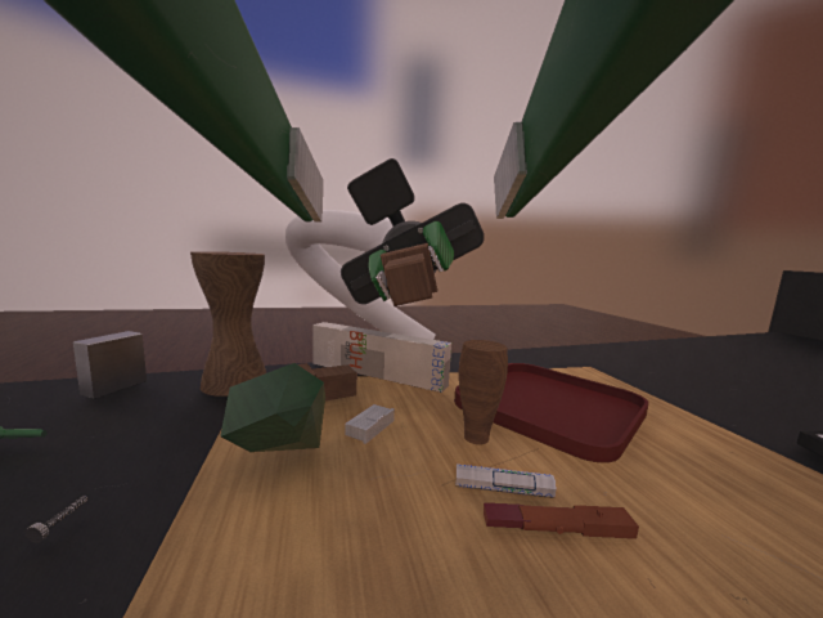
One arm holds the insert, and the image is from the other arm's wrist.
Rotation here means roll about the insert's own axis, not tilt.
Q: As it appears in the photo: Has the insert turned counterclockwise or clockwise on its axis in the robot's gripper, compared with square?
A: clockwise
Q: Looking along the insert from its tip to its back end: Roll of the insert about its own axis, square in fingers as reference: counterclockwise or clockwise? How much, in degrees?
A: clockwise, 14°
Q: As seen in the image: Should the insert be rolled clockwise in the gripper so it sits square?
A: no
